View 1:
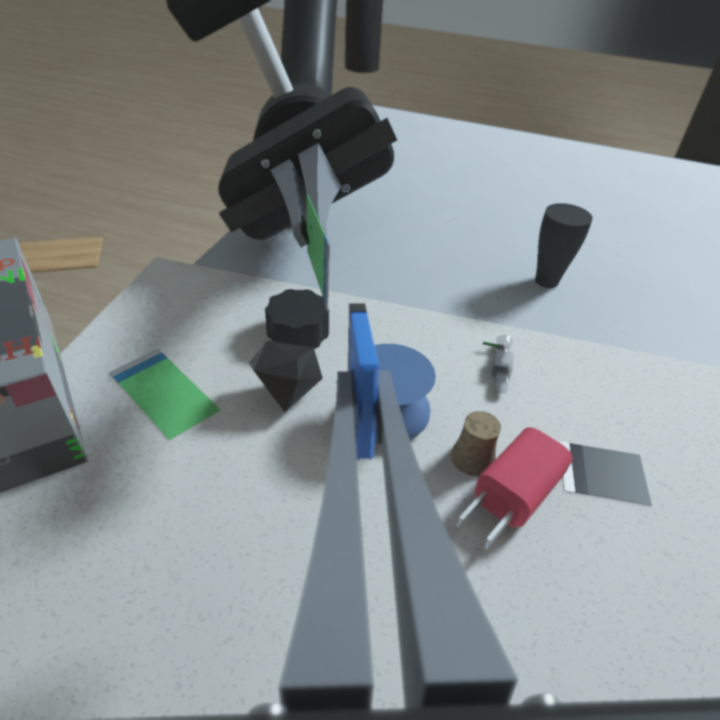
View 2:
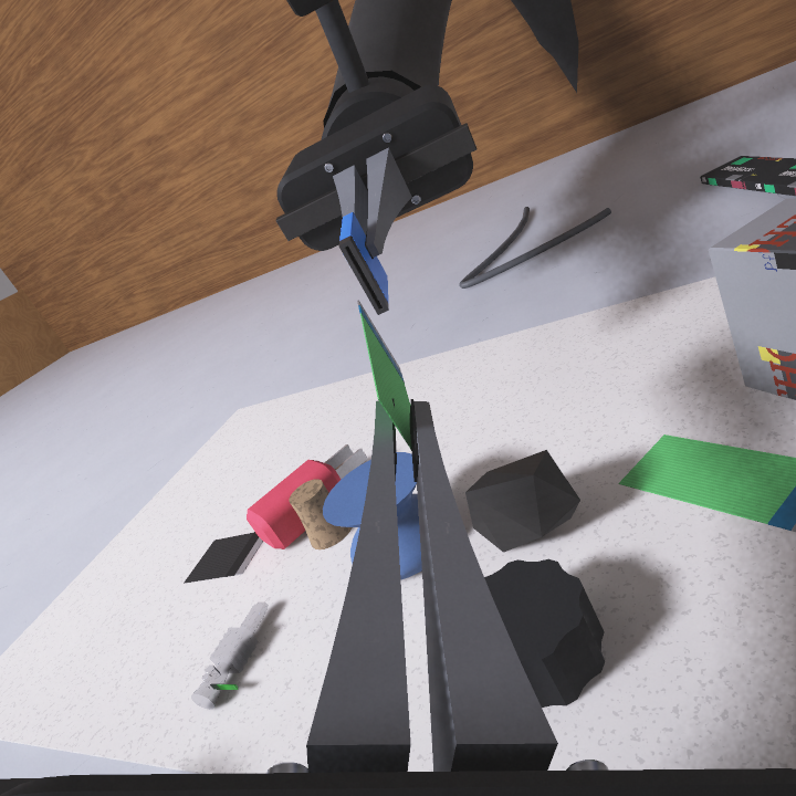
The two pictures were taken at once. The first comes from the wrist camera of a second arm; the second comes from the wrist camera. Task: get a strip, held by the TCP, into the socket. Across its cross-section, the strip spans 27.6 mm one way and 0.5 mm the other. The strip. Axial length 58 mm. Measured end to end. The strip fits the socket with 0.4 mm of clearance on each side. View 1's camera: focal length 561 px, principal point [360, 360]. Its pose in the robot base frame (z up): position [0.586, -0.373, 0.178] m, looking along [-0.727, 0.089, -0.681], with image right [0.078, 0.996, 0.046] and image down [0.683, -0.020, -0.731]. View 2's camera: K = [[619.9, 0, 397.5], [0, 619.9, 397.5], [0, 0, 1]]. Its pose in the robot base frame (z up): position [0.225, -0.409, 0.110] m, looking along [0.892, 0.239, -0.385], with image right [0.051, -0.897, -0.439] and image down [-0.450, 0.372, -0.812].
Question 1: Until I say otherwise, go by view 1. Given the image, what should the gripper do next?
Tilt the strip's rear end 7° right, pivoting on its tip. Shift the strip 6.0 mm right and 0.8 mm to the far side. Then push it straight in.

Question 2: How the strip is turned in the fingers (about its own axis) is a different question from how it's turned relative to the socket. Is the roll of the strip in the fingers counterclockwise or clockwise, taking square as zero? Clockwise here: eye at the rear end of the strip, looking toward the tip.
Counterclockwise

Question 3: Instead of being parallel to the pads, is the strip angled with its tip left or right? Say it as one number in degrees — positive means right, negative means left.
6
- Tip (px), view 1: [328, 279]
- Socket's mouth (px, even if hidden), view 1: [355, 348]
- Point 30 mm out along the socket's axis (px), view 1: [348, 303]
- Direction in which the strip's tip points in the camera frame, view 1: [0.21, 0.56, -0.80]
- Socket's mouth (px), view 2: [364, 279]
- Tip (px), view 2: [379, 335]
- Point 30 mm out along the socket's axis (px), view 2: [363, 315]
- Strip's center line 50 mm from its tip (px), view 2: [401, 422]
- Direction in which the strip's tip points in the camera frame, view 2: [-0.13, -0.51, 0.85]
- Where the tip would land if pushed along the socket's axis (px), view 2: [378, 272]
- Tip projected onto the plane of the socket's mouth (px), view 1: [336, 349]

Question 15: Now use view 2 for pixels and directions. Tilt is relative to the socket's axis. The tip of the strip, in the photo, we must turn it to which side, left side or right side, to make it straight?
right

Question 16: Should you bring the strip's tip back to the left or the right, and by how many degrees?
The right, 6°
